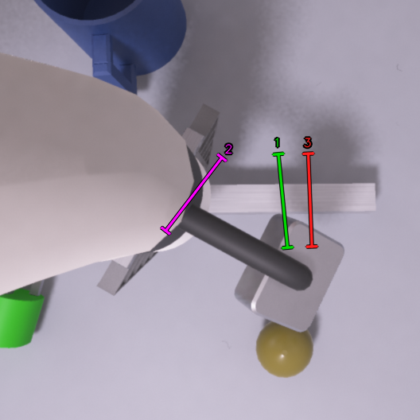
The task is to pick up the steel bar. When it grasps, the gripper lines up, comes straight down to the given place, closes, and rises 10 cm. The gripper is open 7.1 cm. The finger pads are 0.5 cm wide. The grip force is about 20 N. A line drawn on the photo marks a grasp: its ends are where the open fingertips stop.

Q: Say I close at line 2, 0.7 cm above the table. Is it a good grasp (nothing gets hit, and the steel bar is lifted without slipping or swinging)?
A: No.
